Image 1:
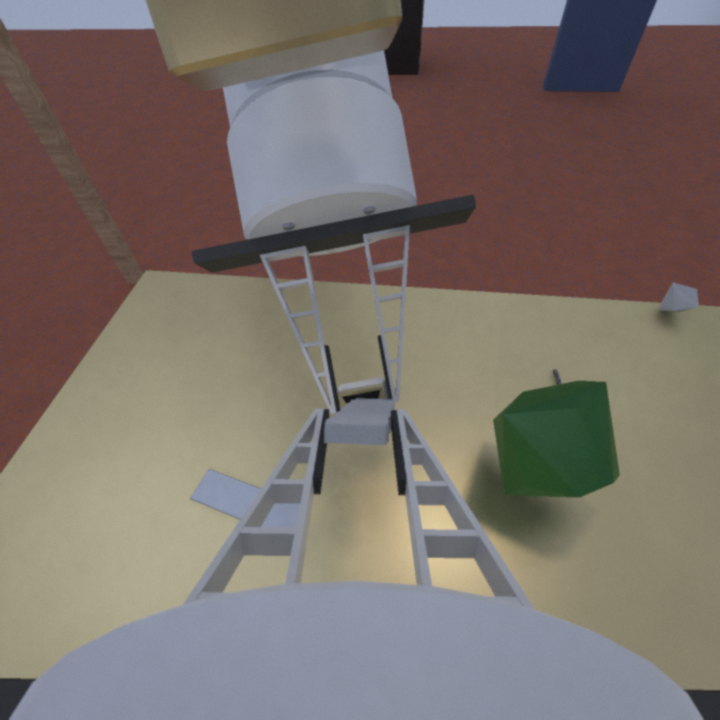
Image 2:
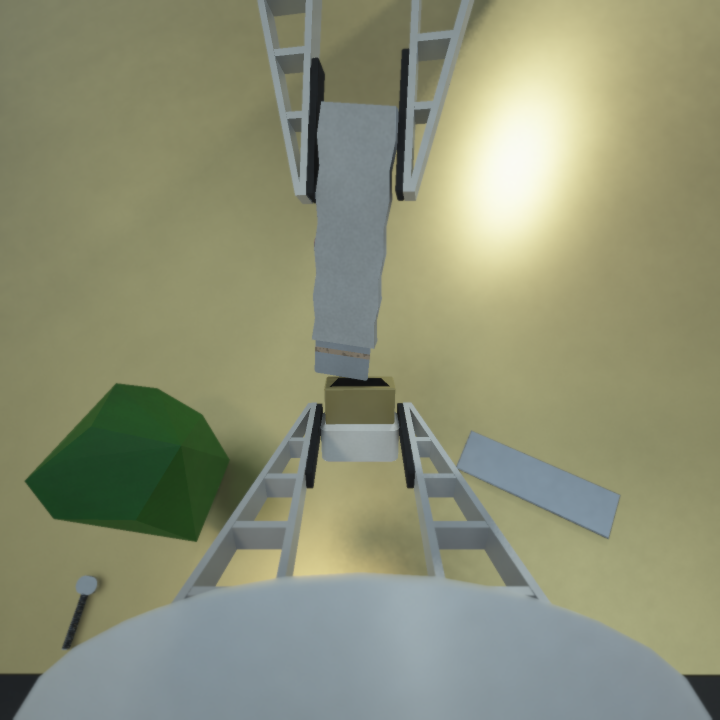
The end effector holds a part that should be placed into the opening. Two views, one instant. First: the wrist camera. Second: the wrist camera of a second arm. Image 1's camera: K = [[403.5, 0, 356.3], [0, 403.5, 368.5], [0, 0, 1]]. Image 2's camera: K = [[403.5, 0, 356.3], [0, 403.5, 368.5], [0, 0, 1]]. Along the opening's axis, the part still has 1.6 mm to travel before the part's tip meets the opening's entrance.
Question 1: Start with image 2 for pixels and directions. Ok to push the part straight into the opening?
Not yet. Swing the part's back end 5 deg left and 3 deg away from the camera, pivoting on its tip. Turn it 11 deg counterclockwise, as seen from its back end. Shift the part 4.8 mm right and 2.8 mm towards the camera. Then push it straight in.
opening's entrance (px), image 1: (362, 399)
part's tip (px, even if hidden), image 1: (374, 404)
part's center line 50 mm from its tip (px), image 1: (361, 424)
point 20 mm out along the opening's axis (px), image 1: (361, 407)
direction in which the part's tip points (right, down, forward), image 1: [0.12, -0.03, 0.99]
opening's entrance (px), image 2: (359, 382)
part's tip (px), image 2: (342, 373)
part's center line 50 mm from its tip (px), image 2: (355, 180)
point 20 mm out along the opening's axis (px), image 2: (359, 313)
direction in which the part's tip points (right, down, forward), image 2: [-0.07, 0.89, 0.45]
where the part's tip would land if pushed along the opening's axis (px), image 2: (342, 378)
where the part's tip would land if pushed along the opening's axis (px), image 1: (374, 403)

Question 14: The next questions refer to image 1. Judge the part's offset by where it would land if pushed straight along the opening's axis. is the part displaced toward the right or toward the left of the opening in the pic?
toward the right
